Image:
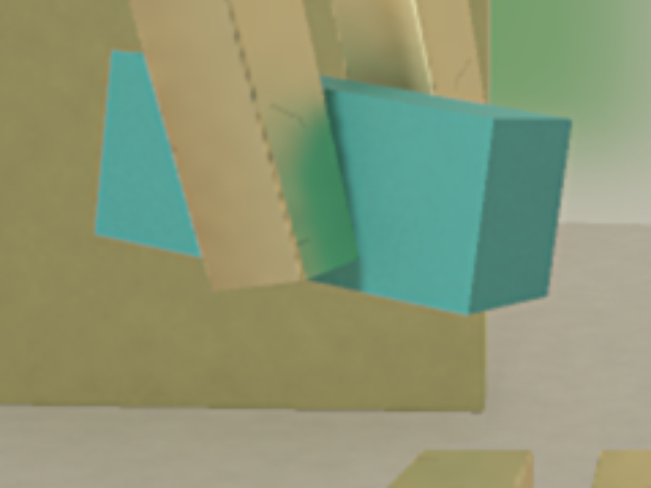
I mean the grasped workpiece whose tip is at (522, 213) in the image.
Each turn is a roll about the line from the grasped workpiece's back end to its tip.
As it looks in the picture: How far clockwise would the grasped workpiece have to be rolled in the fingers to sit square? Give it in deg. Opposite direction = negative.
-8.1
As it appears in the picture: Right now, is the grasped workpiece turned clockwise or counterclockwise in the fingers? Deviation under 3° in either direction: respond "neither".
Clockwise
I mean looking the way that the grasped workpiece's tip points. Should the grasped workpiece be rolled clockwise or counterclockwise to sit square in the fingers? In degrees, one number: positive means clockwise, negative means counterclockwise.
8.1
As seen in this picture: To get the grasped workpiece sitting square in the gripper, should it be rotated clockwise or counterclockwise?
Counterclockwise
